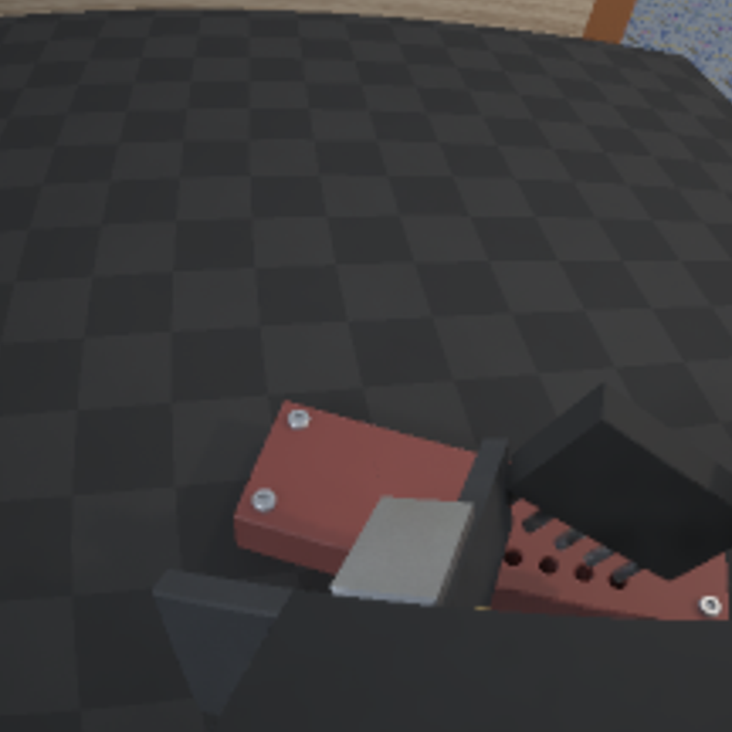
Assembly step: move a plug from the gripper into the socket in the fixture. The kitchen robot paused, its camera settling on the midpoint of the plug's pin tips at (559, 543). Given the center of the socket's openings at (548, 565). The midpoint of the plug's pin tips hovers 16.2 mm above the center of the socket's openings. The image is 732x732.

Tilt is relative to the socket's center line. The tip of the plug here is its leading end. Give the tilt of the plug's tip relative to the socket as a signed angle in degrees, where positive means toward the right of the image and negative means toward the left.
-23°
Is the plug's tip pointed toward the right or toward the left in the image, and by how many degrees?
Toward the left, 23°
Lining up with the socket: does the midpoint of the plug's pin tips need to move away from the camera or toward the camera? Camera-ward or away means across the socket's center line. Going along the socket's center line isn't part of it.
Away
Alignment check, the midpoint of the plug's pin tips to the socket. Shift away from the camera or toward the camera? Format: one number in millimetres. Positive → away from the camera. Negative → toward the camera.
5.0
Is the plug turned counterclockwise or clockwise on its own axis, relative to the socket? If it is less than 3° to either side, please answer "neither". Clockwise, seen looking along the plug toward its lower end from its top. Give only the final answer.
neither
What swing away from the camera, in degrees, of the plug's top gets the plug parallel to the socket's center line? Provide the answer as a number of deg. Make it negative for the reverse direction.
-10
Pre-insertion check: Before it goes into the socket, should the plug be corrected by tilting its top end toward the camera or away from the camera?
Its top end should be tilted 10° toward the camera.
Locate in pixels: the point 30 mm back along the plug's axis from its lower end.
(669, 473)
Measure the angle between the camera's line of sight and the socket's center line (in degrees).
34°
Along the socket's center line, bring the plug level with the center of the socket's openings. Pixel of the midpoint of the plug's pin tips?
(539, 582)
